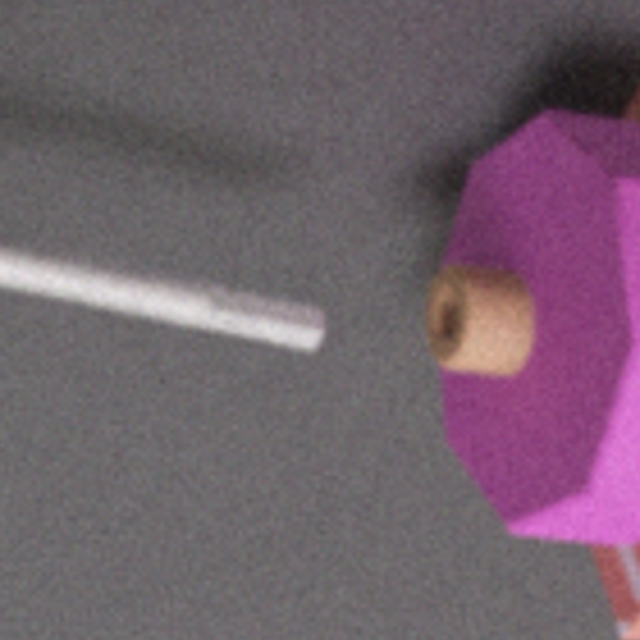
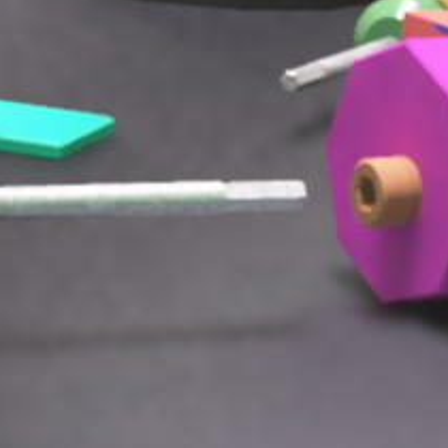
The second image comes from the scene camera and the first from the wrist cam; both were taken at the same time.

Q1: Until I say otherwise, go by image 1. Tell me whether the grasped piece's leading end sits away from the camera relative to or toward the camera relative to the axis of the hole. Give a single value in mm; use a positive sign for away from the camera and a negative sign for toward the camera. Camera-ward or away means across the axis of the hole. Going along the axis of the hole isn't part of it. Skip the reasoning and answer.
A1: 1.0
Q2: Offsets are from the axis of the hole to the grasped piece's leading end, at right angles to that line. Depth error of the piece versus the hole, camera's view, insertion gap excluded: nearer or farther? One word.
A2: farther
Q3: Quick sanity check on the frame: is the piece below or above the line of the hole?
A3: Below
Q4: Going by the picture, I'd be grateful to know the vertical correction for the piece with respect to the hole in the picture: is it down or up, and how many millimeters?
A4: Up, 2.2 mm
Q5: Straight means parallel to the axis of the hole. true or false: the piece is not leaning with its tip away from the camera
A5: false
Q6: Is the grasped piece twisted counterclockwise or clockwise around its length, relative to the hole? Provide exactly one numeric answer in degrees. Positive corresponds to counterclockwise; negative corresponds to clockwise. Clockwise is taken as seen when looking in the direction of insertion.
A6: 10
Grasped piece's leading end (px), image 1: (315, 327)
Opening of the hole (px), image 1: (445, 314)
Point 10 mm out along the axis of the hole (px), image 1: (325, 299)
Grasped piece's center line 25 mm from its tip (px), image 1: (20, 264)
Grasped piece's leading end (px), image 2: (301, 195)
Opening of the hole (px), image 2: (365, 193)
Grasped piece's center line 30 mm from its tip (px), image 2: (47, 202)
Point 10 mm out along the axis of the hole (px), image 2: (292, 198)
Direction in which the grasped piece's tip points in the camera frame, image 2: [0.90, -0.06, 0.44]
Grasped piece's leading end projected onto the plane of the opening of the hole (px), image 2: (376, 190)
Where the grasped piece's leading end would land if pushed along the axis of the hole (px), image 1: (437, 343)
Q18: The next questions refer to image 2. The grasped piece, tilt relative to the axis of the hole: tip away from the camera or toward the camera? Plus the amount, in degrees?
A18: Toward, 7°
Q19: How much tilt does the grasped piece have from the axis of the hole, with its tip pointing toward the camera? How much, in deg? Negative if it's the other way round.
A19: 7
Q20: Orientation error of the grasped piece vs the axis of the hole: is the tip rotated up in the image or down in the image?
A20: Down
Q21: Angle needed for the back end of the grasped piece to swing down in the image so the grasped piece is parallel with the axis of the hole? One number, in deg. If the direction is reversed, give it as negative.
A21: 2
